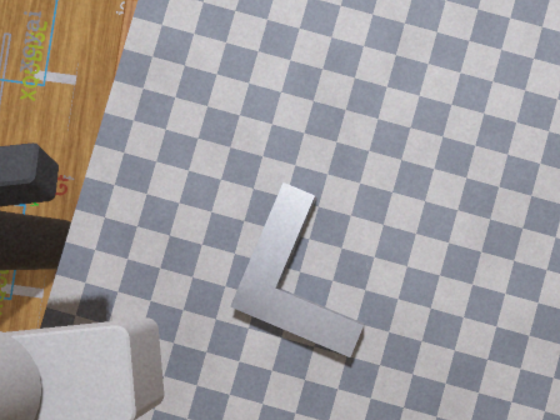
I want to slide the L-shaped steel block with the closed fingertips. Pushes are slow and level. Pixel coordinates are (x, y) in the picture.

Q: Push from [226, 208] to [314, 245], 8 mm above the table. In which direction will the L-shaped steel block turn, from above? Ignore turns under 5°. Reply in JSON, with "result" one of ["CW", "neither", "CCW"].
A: {"result": "CW"}

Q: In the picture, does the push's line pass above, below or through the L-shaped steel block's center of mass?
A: Above it

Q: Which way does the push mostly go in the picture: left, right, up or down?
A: right
